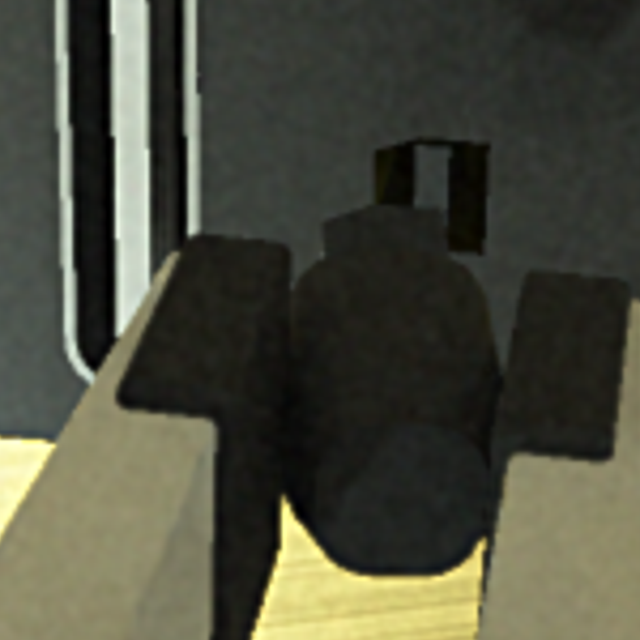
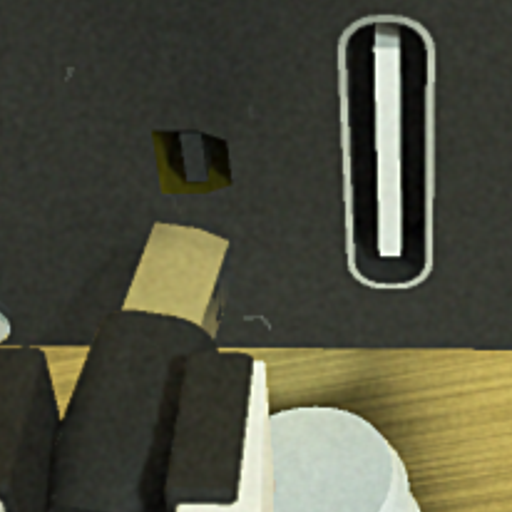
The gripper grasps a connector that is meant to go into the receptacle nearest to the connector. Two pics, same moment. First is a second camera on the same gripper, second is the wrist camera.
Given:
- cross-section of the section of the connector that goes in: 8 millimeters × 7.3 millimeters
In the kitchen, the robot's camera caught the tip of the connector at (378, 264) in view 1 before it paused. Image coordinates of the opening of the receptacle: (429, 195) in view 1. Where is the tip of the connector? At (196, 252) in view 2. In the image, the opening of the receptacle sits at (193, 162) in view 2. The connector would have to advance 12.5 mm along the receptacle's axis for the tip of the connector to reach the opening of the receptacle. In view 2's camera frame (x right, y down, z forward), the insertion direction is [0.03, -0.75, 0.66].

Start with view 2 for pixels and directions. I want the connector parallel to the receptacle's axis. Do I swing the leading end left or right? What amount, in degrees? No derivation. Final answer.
left, 8 degrees

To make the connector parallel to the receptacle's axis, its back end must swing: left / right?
right

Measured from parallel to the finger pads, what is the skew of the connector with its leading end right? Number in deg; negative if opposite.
10

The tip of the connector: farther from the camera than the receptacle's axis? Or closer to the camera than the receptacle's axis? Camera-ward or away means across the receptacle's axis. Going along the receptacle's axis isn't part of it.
farther

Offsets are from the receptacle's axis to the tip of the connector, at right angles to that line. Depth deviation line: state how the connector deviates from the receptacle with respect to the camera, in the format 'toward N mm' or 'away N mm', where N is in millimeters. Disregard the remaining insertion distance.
away 1 mm

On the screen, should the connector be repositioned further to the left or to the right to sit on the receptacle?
It should be repositioned further to the left.

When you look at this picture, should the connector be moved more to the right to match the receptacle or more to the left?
left

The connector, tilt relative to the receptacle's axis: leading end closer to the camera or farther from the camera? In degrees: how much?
closer, 10 degrees

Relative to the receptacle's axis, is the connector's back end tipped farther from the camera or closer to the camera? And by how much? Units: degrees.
farther, 10 degrees
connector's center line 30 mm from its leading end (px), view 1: (398, 479)
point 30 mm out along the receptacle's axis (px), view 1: (362, 433)
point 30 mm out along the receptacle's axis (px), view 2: (155, 372)
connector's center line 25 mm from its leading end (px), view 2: (122, 461)
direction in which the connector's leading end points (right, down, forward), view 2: [0.20, -0.81, 0.55]
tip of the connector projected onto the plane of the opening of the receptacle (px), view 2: (210, 172)
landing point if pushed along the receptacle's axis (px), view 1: (405, 176)

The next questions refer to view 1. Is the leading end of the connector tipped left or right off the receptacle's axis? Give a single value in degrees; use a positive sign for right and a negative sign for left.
-8

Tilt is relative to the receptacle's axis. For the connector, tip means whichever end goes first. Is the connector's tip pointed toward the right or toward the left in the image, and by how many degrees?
Toward the left, 8°
